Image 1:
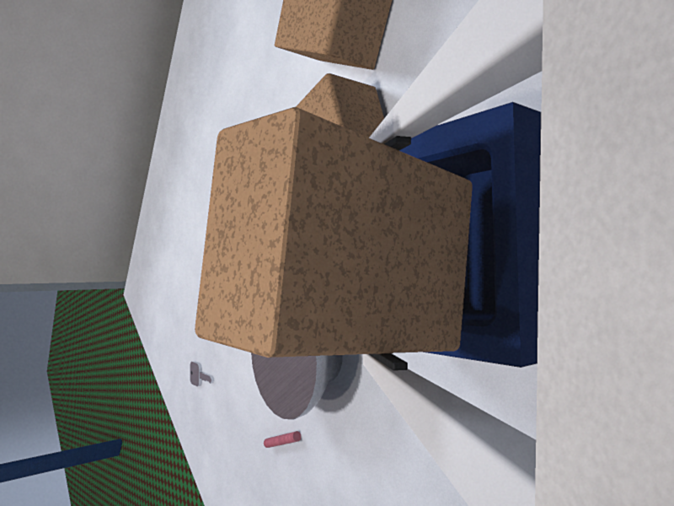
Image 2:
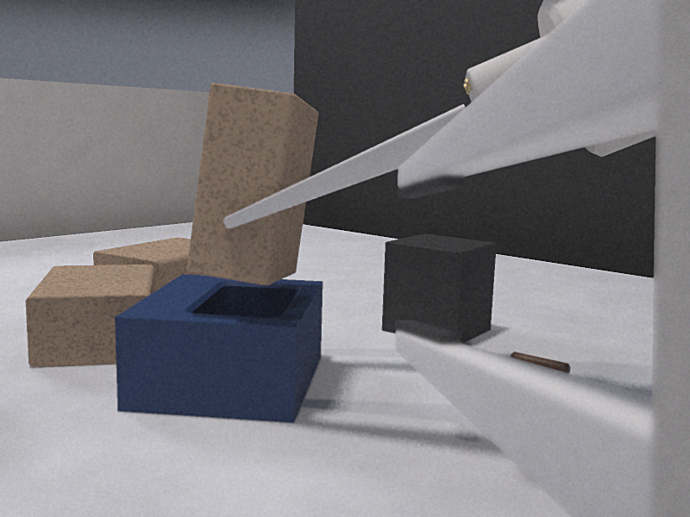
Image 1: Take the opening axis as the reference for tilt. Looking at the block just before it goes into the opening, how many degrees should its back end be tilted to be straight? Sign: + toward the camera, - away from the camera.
-6°
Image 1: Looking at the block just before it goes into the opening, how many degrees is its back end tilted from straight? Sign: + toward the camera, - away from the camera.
+6°
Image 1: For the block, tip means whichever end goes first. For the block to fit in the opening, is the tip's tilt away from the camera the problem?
Yes
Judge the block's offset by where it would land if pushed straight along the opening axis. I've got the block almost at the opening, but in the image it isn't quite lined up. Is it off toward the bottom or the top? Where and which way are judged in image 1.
bottom
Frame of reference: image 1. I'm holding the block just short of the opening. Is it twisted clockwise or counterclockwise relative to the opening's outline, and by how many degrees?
Clockwise, 3 degrees.
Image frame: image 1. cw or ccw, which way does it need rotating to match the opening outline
ccw
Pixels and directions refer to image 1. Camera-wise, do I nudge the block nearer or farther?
farther
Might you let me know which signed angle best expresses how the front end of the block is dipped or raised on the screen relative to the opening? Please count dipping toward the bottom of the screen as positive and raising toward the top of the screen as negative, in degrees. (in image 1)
+6°
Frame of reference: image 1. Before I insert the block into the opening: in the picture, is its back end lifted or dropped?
Lifted
